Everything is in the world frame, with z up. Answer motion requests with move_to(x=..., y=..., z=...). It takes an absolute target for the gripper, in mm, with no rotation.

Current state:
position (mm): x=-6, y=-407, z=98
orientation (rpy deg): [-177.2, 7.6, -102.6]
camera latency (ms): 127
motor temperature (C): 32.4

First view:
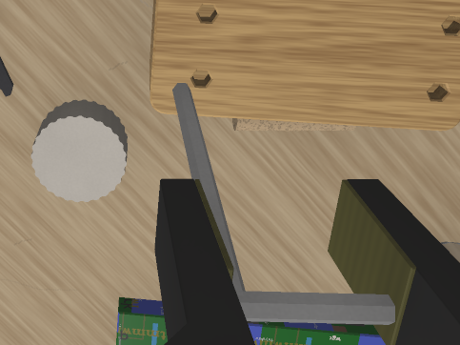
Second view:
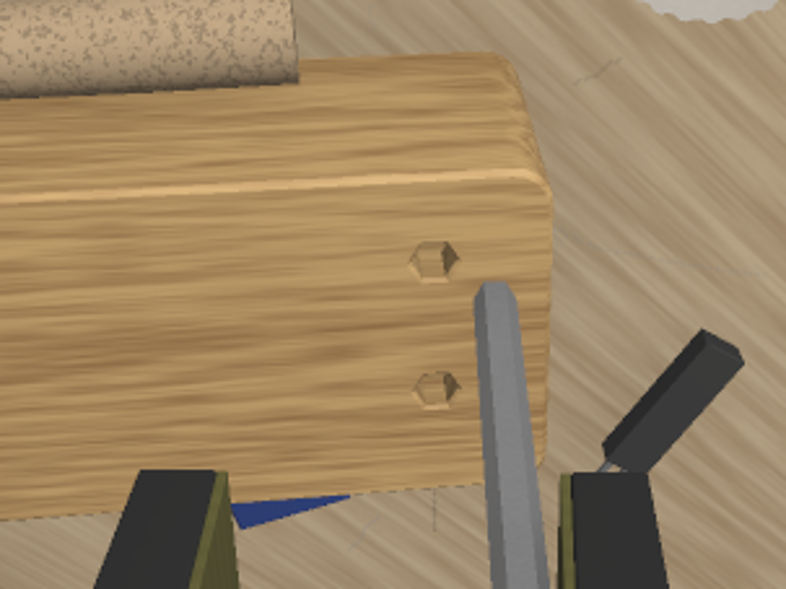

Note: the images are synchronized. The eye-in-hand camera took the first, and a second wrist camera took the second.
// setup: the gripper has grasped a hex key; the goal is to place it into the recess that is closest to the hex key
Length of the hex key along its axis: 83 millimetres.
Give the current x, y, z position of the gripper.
x=-6, y=-407, z=98
